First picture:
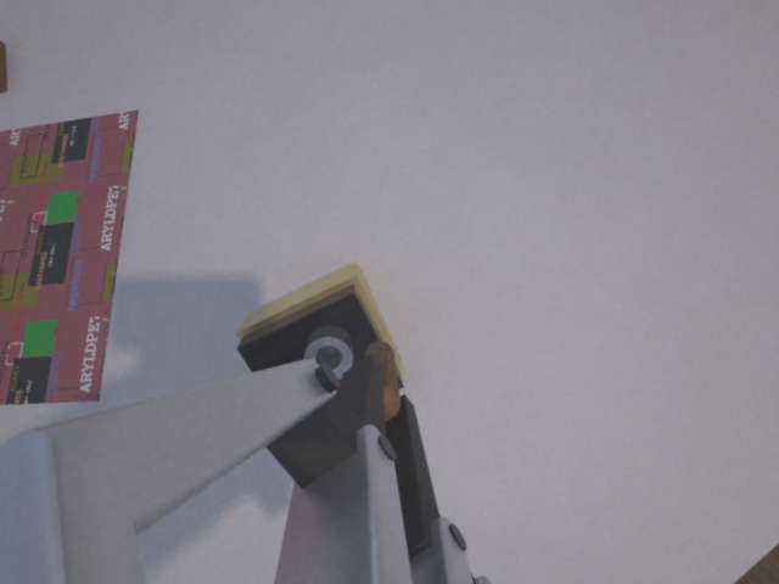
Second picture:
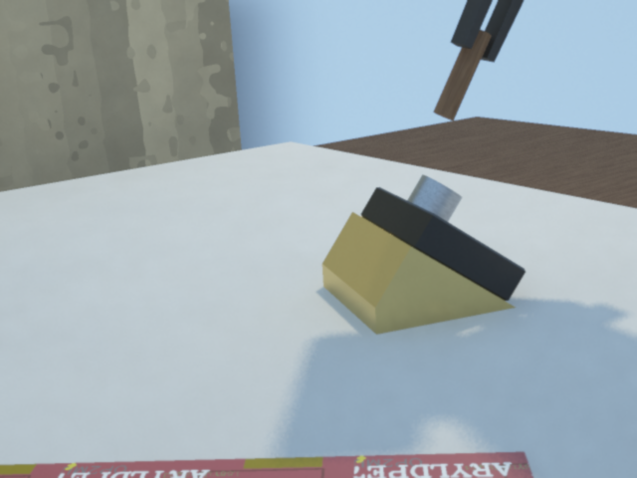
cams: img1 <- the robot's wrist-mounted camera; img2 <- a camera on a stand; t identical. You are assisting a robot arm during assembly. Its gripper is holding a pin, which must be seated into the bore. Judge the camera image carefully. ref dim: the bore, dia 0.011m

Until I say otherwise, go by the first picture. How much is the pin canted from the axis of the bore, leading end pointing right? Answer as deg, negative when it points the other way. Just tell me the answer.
3
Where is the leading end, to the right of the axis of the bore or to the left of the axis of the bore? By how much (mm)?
Right, 20 mm
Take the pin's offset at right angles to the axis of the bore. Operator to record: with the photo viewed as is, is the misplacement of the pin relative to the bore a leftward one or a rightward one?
Rightward
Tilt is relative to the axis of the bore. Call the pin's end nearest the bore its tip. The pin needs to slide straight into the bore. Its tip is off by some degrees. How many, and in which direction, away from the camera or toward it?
7 degrees, away from the camera.
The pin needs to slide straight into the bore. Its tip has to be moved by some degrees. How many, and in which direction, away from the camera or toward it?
7 degrees, toward the camera.
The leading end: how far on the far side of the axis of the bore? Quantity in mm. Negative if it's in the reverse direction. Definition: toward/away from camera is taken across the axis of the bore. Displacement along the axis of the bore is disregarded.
-15
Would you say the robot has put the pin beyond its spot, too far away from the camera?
No
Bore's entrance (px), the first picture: [328, 359]
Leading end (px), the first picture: [379, 355]
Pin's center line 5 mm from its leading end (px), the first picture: [379, 359]
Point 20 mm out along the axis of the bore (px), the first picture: [326, 381]
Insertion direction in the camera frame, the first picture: [-0.08, -0.30, 0.95]
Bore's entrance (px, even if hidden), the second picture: [442, 186]
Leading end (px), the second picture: [443, 116]
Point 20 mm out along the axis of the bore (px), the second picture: [465, 146]
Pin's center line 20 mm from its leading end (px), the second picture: [461, 76]
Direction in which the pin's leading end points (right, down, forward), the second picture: [-0.39, 0.91, 0.10]
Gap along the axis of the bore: 30 mm
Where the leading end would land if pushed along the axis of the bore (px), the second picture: [411, 171]
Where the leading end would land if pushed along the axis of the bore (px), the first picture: [375, 325]
